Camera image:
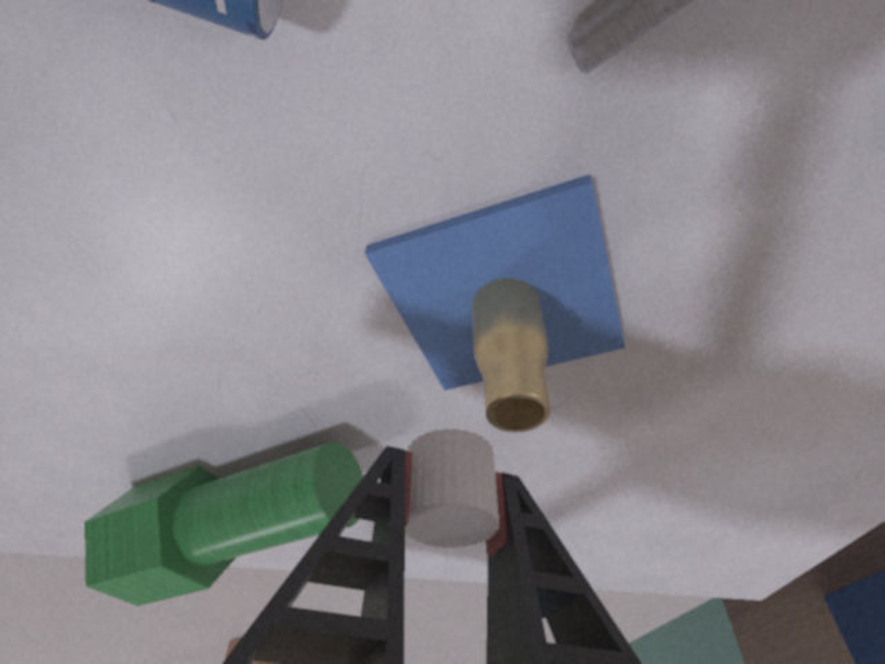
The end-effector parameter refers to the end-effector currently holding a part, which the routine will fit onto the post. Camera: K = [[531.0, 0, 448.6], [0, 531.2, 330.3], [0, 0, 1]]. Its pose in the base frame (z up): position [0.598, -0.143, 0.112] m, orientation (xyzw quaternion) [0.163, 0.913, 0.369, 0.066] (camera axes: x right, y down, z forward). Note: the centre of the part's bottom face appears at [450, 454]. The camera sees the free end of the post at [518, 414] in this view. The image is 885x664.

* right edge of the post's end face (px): [550, 412]
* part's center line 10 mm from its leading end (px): [450, 496]
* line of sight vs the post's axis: 53°
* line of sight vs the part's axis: 57°
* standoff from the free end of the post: 6.1 mm
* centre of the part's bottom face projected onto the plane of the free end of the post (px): [450, 431]
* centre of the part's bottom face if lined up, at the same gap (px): [520, 437]

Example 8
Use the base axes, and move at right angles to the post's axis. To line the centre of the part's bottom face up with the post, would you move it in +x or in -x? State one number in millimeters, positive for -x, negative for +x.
16.2

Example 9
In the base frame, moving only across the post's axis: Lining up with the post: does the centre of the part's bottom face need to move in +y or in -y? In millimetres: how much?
0.7 mm -y

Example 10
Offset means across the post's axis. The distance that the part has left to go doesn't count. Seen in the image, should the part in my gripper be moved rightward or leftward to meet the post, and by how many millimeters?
Rightward, 15.4 mm

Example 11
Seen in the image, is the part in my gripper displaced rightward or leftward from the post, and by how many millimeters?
Leftward, 15.4 mm

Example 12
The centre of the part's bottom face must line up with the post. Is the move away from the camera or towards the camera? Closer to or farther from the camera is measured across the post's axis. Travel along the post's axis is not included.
towards

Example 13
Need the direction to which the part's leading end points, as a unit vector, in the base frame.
[0.00, 0.00, -1.00]

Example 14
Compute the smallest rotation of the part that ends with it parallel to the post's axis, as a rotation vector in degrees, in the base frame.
[0, 0, 0]

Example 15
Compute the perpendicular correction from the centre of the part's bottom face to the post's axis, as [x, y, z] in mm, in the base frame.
[-16.2, -0.7, 0.0]
